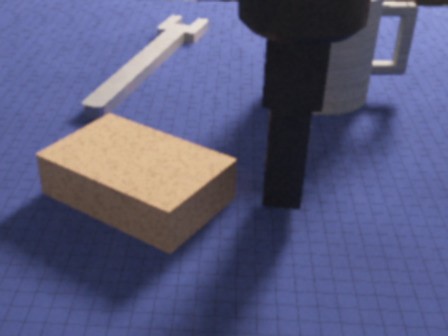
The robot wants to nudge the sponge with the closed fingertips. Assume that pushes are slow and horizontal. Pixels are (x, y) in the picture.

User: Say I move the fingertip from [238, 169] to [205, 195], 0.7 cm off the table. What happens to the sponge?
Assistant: It slides, and turns clockwise by about 25° (seen from above).
